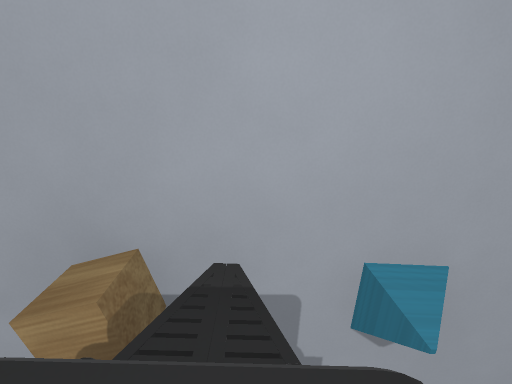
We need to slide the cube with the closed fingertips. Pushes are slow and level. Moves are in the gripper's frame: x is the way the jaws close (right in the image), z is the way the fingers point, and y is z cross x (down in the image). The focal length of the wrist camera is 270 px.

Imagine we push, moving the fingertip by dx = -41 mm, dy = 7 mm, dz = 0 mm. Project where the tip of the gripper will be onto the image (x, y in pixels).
[116, 283]

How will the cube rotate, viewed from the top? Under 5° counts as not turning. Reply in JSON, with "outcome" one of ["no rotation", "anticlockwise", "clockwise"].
{"outcome": "anticlockwise"}
